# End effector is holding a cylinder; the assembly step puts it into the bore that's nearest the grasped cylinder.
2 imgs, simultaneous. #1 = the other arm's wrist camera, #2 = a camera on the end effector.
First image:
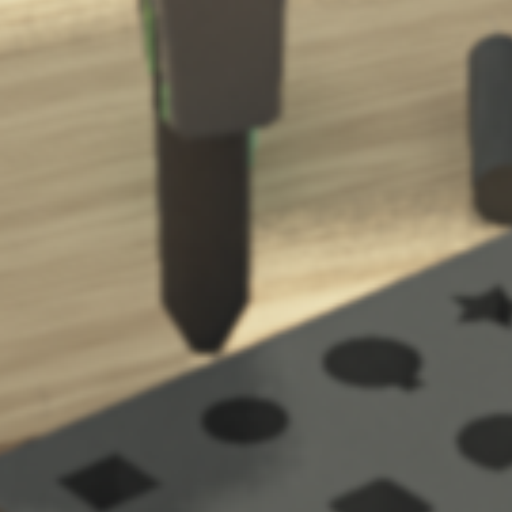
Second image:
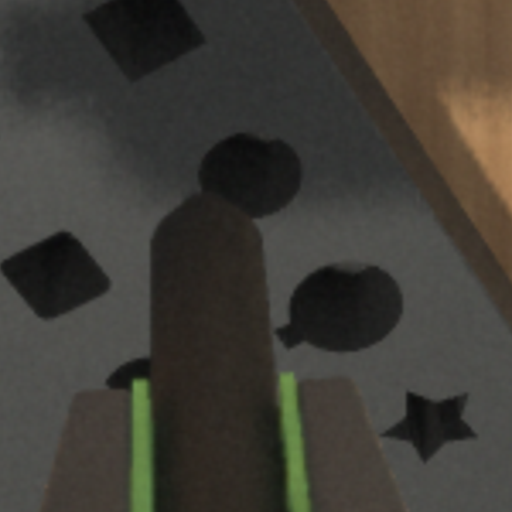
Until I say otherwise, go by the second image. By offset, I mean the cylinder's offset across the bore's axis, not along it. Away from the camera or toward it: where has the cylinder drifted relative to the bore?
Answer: Toward it
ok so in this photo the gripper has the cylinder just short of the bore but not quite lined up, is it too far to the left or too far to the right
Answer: too far to the left
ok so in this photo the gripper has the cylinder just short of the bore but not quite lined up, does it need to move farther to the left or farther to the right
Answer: farther to the right
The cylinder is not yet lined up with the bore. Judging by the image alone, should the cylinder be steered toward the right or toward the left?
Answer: Toward the right
